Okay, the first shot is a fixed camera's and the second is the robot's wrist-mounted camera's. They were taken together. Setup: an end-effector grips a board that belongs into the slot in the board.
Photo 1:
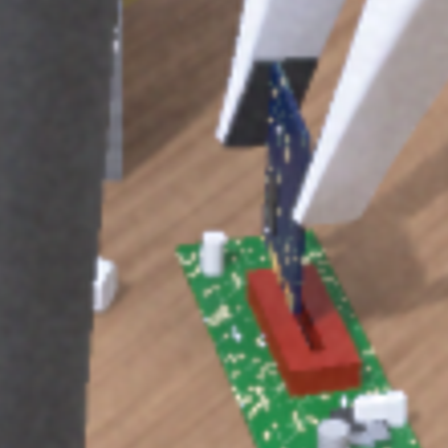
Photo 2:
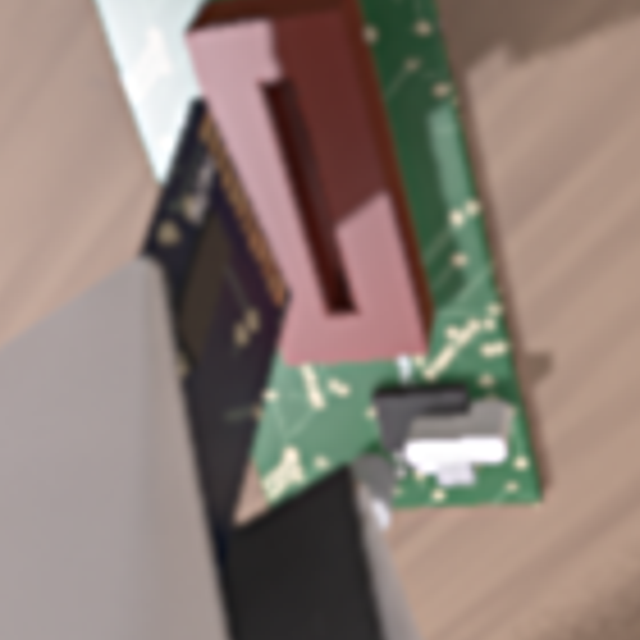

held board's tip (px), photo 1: (280, 276)
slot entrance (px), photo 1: (302, 315)
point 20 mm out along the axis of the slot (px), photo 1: (305, 240)
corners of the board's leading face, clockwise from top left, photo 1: (261, 237), (268, 236), (300, 315), (293, 317)
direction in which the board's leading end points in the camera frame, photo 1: [-0.09, 0.80, 0.59]
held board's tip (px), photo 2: (244, 199)
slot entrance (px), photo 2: (310, 203)
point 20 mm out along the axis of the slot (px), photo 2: (268, 320)
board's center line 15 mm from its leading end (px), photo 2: (212, 310)
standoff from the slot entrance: 0.0075 m
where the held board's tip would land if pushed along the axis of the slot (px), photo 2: (261, 159)
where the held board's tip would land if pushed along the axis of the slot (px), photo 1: (279, 303)

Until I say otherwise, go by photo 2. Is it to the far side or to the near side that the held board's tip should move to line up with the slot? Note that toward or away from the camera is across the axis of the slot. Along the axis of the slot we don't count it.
far side

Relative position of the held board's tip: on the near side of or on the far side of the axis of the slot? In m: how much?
near side, 0.0028 m

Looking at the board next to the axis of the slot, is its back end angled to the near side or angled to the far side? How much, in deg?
far side, 9°

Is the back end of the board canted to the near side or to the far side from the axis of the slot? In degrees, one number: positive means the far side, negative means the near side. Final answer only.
9

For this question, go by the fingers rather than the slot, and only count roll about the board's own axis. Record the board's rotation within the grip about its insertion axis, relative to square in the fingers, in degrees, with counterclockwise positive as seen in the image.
-17°

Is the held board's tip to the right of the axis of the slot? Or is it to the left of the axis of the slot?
left

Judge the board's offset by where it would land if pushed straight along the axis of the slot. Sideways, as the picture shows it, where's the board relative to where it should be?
Too far left

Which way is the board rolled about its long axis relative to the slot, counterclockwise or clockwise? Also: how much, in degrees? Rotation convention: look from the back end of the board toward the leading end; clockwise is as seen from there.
counterclockwise, 1°

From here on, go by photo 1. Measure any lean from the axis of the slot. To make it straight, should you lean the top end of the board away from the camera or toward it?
away

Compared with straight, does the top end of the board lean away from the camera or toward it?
toward
